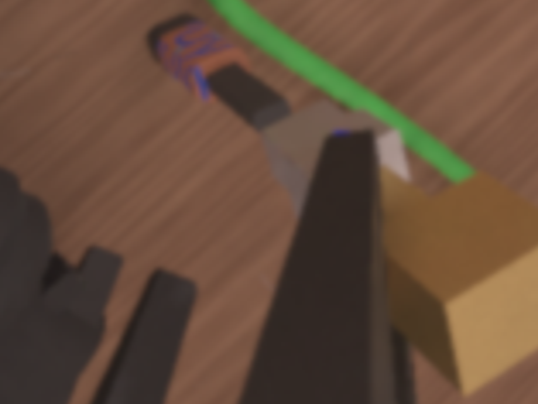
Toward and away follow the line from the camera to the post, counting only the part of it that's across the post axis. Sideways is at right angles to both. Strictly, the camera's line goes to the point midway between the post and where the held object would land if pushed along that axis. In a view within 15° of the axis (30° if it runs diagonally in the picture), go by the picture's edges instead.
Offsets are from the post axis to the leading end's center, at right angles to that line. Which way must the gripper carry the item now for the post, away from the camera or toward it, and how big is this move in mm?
Toward the camera, 2 mm.
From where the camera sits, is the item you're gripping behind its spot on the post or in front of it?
Behind
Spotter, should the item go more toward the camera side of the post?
Yes
